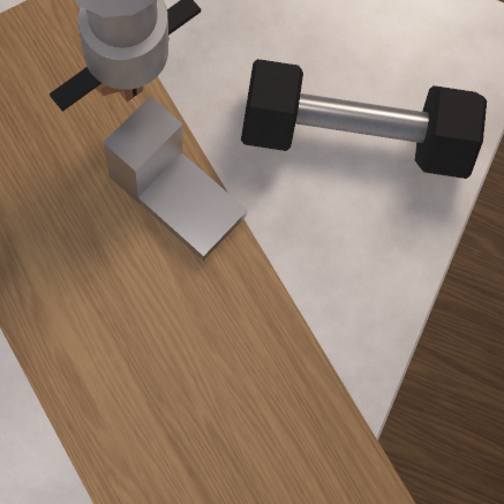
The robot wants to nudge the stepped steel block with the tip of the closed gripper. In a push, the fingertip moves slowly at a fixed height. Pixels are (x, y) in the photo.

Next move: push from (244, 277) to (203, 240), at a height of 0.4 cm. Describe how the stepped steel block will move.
It slides along with almost no turn.
